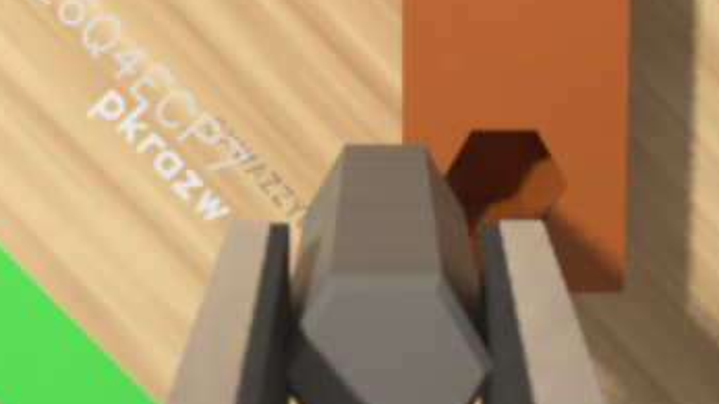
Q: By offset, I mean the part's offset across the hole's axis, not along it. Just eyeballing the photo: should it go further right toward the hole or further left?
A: It should go further right.

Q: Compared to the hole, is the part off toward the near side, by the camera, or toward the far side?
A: Toward the near side, 12.0 mm.
